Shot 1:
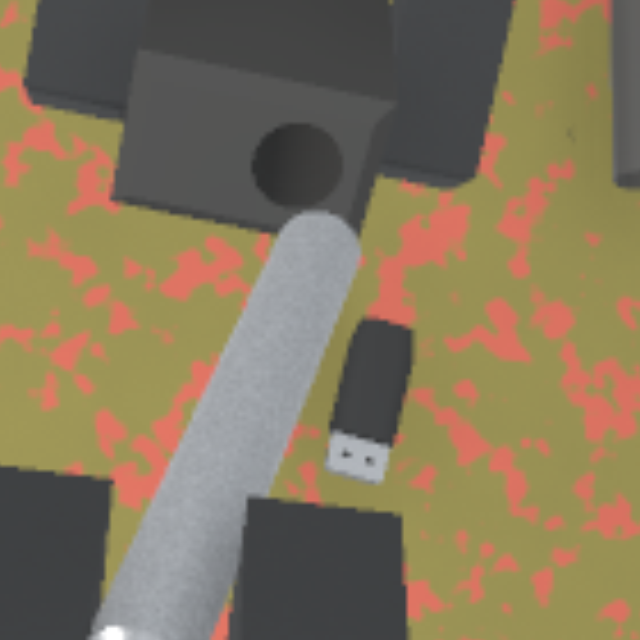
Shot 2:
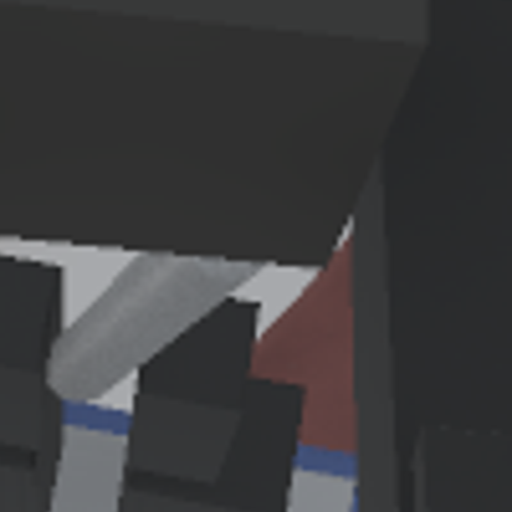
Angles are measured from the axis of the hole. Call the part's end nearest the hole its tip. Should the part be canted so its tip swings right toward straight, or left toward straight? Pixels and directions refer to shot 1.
Left
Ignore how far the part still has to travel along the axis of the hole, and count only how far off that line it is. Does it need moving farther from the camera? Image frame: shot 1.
No.
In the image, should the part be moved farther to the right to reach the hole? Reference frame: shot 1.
No
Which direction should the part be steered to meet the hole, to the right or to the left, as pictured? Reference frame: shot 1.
It should be steered to the left.
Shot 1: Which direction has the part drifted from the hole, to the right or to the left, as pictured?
It has drifted to the right.
